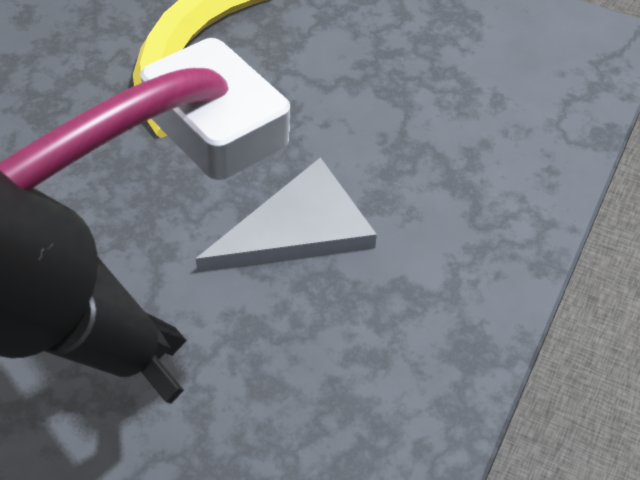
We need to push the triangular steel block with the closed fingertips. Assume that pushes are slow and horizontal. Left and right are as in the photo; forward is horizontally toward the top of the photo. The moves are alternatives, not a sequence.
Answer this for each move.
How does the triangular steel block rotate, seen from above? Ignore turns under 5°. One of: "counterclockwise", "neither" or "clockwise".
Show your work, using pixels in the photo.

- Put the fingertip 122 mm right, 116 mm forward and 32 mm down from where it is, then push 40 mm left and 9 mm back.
Center of mass: (298, 222)
Path: (400, 205) to (333, 216)
Looking along the push, its line passes 1 mm right of the center of mass.
That leaves almost no lever to turn it.
Answer: neither

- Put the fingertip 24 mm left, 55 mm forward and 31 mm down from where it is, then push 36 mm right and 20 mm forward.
Center of mass: (298, 222)
Path: (144, 286) to (210, 258)
Looking along the push, its line passes 1 mm left of the center of mass.
That leaves almost no lever to turn it.
Answer: neither
